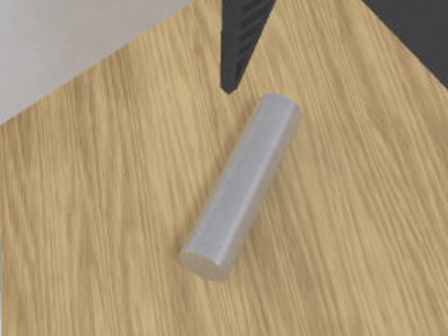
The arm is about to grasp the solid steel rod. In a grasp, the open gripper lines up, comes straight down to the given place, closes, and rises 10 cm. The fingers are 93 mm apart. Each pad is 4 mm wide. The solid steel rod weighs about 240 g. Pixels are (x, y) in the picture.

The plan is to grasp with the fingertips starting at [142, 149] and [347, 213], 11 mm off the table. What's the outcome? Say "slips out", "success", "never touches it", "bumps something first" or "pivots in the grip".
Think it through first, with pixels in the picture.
Way in: clear.
The fingers overlap it by 11 mm from their tips.
Width at the pads: 21 mm
Once gripped, the pads press on it about 5° from head-on.
Weight: about 240 g
Center of mass: [244, 182], 1 mm horizontally from the middle of where it's gripped
The pads can hold that.
Answer: success
